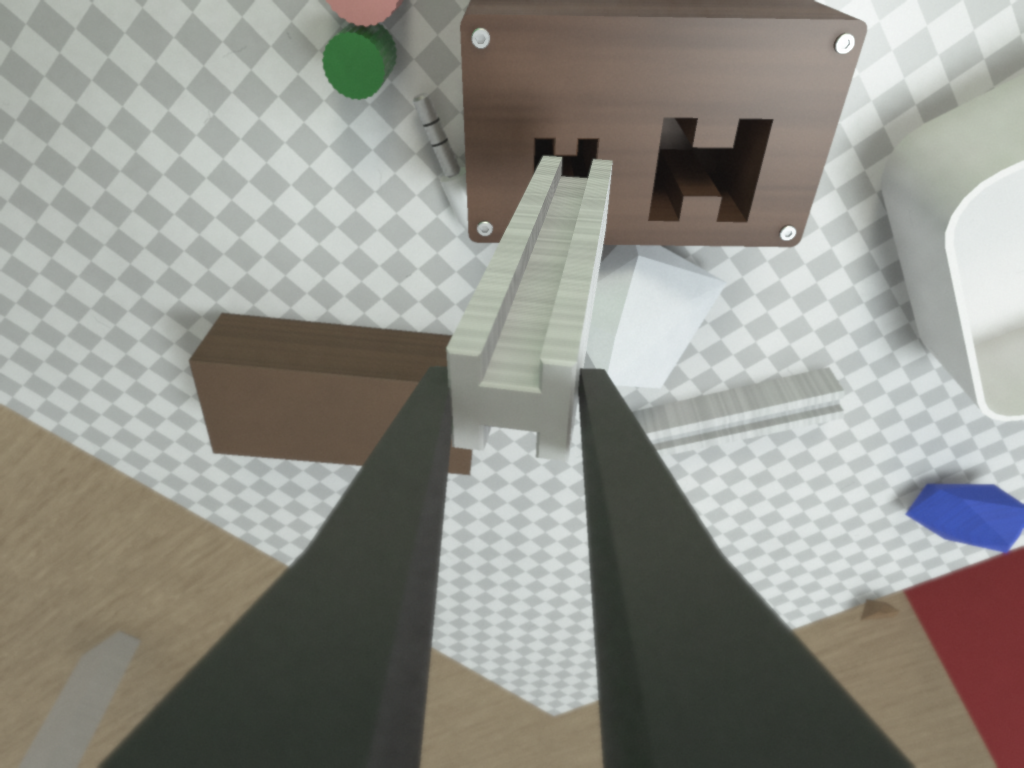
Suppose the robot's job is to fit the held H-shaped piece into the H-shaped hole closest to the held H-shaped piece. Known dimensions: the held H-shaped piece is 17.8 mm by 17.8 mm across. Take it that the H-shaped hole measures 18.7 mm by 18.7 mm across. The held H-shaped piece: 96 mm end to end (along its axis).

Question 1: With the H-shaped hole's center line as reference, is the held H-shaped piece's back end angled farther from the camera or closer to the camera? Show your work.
Tip at [575, 192]
50 mm back along its center line: [551, 272]
If it were straight, that would be at [591, 287]
The difference has a component of 20.1 px closer to the camera
At about 4.37 px/mm, that's 20.1 / 4.37 = 4.6 mm
Its back end leans asin(4.6 / 50) = 5° that way, so its tip points farther from the camera
So: closer
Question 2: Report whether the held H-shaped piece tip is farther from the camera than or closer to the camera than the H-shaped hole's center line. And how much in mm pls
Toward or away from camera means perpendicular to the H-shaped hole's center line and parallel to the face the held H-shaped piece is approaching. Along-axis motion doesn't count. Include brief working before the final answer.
Tip at [575, 192], H-shaped hole at [564, 170]
Gap along the axis ≈ 29.1 mm
Pushed straight in, it lands at [569, 154]
Its miss has a component of 14.9 px closer to the camera
Scale that way ≈ 3.28 px/mm
Offset = 14.9 / 3.28 = 4.5 mm
So: 4.5 mm closer
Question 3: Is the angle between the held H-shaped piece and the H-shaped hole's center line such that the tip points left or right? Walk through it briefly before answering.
Tip at [575, 192]
50 mm back along its center line: [551, 272]
If it were straight, that would be at [591, 287]
The difference has a component of 37.1 px left
At about 5.0 px/mm, that's 37.1 / 5.0 = 7.4 mm
Its back end leans asin(7.4 / 50) = 9° that way, so its tip points right
So: right
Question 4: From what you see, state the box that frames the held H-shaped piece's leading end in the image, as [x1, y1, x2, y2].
[542, 157, 610, 224]
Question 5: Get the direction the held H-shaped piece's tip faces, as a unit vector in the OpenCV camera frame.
[0.17, -0.57, 0.81]
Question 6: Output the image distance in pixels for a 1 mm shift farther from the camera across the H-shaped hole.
3.2
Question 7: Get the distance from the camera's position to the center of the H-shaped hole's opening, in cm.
20.4 cm
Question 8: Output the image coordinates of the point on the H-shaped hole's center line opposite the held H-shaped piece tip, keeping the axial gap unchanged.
[570, 209]
